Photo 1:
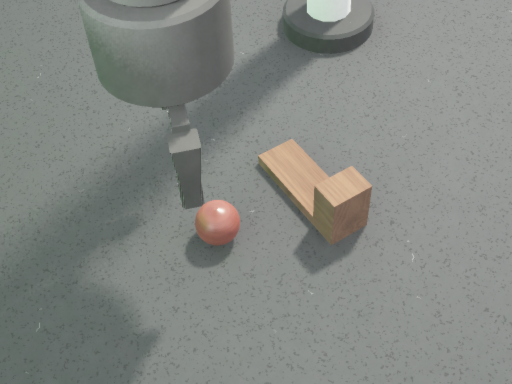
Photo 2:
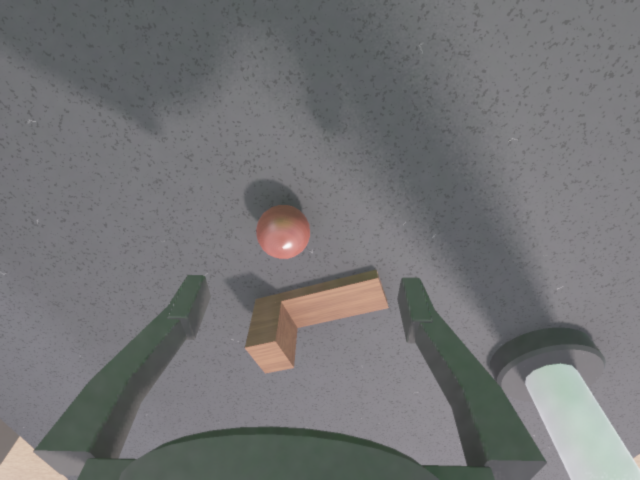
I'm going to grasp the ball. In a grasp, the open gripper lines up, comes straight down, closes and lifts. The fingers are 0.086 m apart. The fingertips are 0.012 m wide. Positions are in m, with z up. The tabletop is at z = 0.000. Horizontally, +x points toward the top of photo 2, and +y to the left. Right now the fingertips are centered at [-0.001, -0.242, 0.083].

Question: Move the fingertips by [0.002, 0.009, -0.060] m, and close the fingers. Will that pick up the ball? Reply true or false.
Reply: false

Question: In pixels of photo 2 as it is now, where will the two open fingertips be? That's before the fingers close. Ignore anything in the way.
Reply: [221, 211] and [367, 212]

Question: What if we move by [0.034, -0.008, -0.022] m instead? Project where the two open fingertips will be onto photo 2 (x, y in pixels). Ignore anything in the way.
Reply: [224, 197] and [418, 198]

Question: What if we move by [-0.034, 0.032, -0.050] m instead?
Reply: [190, 267] and [326, 269]
